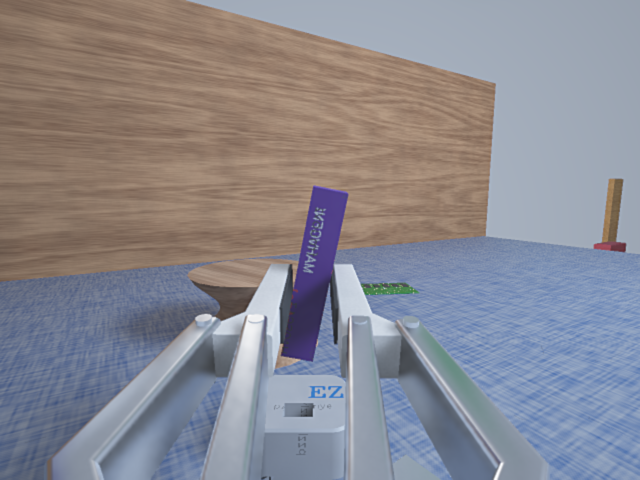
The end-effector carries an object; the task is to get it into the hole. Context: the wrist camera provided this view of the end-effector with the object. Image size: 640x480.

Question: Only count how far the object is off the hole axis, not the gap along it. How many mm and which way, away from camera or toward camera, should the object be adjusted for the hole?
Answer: 14 mm away from the camera.

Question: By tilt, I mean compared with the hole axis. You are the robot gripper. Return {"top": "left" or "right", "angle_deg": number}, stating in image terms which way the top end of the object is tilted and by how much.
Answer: {"top": "right", "angle_deg": 10.8}

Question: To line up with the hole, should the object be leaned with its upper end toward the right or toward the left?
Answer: Its upper end should be leaned toward the left.

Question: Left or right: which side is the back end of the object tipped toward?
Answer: Right

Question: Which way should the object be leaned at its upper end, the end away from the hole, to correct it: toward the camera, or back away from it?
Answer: Back away from it

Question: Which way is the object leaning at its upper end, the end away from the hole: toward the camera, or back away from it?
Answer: Toward the camera

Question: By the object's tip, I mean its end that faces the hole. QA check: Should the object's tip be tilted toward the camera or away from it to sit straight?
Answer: The tip should be tilted 4.8° toward the camera.
